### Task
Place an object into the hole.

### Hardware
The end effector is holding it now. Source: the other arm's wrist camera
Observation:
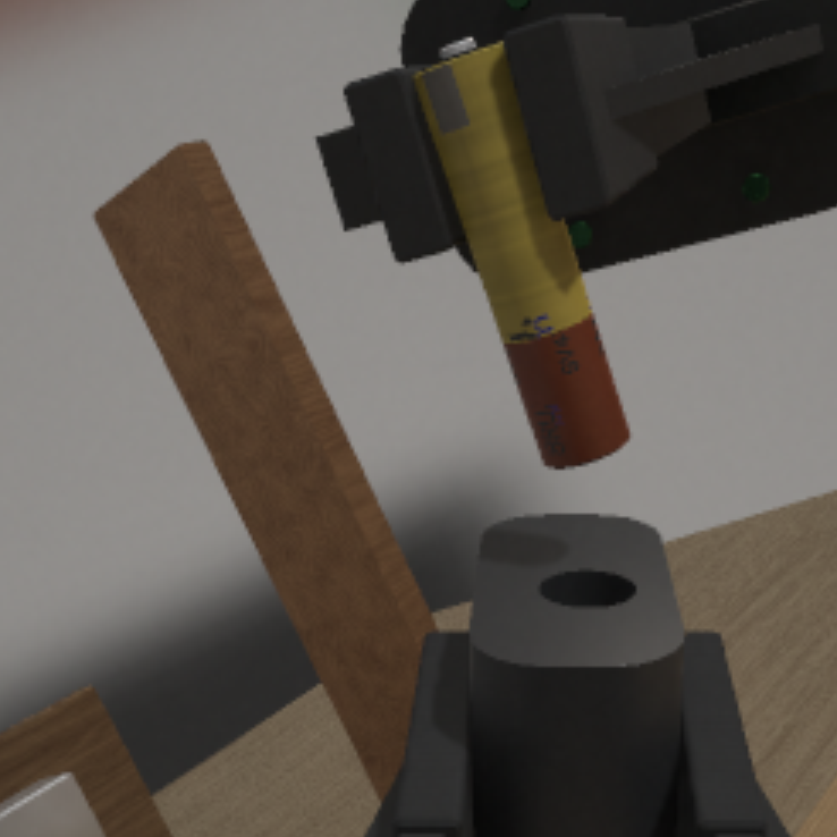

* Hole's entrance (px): (587, 588)
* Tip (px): (587, 452)
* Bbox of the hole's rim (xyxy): [539, 570, 636, 607]
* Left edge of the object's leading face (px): (545, 464)
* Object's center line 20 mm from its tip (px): (533, 283)
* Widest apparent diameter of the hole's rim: 97 px
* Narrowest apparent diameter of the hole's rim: 37 px
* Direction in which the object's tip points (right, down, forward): [0.32, 0.88, 0.34]
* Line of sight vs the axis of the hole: 67°
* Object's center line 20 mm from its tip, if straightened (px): (589, 273)
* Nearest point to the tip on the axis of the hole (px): (589, 472)
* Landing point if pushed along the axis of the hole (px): (586, 563)
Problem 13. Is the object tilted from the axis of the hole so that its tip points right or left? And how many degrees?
18° right
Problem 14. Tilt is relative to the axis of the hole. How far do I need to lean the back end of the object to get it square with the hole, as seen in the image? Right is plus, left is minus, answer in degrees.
18°
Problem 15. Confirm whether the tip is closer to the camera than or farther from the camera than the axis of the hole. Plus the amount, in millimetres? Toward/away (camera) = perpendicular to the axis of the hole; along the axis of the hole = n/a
7.9 mm farther
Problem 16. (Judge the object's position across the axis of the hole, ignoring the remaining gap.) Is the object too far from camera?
Yes
